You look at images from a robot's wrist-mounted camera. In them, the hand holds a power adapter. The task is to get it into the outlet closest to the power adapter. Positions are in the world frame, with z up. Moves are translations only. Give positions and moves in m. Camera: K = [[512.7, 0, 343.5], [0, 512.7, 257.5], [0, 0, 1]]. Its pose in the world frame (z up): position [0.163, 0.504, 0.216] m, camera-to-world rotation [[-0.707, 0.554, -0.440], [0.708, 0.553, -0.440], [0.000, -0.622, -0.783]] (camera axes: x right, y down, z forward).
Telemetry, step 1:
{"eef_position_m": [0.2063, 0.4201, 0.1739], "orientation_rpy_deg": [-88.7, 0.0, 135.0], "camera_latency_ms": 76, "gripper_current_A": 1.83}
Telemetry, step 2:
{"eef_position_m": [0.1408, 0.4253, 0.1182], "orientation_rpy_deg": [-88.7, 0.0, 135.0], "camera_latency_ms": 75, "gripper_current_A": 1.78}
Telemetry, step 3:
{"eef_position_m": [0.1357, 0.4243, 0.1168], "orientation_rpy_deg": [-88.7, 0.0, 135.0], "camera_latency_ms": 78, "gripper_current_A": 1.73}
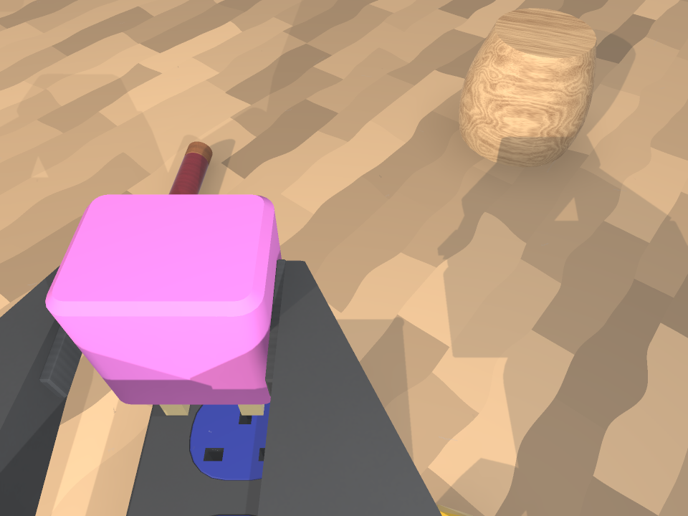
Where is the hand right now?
[0.1357, 0.4243, 0.1168]
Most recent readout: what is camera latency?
78 ms
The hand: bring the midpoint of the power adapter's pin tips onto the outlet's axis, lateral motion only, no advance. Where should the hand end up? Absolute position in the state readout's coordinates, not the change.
[0.1332, 0.4164, 0.1168]
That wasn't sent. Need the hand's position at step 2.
[0.1408, 0.4253, 0.1182]
